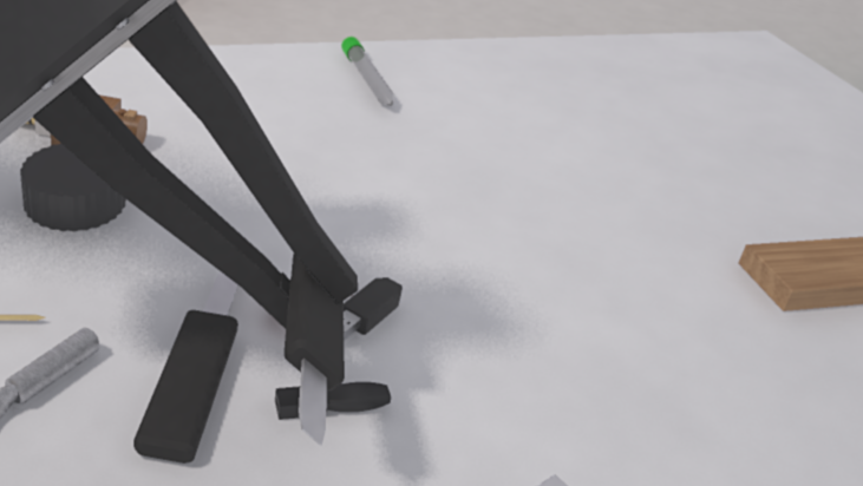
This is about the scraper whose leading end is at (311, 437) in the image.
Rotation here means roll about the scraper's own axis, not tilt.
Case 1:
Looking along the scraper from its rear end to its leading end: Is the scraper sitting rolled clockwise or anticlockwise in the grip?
clockwise
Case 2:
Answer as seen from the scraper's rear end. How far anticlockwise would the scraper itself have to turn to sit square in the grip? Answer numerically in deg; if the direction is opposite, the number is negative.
6
